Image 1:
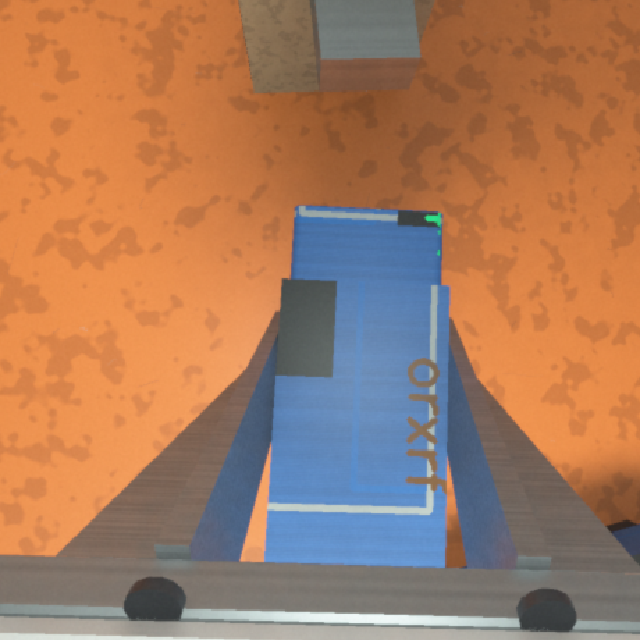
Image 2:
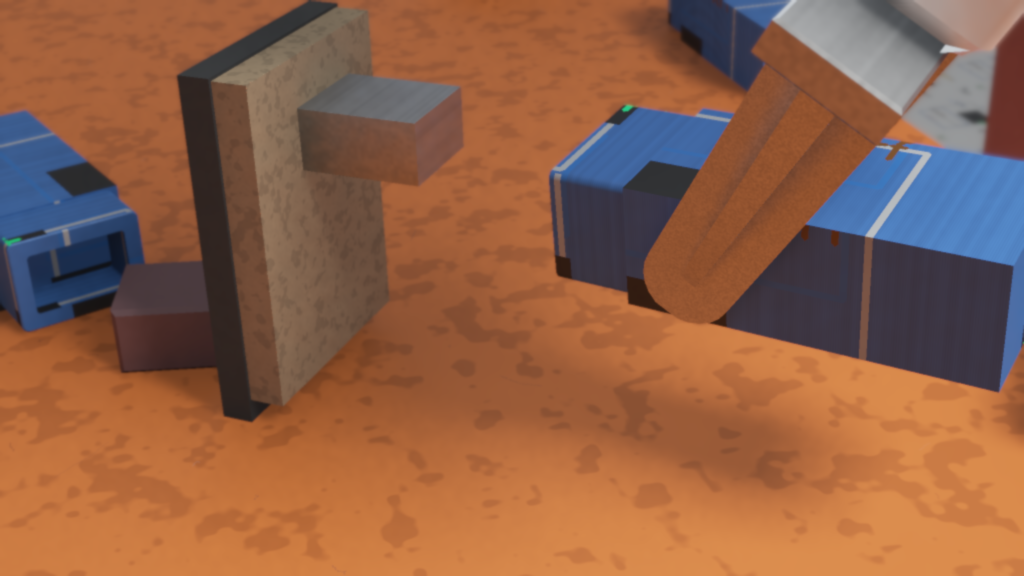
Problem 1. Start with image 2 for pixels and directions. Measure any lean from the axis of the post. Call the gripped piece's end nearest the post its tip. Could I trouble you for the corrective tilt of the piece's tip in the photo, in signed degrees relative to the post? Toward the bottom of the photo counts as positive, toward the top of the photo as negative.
+3°
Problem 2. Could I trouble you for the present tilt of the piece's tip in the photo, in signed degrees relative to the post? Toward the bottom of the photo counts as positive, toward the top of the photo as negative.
-3°
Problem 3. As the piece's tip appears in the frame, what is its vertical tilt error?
Tip tilted up
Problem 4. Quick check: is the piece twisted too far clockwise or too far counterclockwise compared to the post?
counterclockwise
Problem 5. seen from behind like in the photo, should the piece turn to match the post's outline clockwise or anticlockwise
clockwise
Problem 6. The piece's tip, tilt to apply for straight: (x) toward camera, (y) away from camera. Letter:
x
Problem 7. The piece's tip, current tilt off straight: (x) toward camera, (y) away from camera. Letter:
y
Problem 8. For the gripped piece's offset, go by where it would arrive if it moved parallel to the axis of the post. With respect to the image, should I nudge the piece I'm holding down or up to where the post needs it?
up
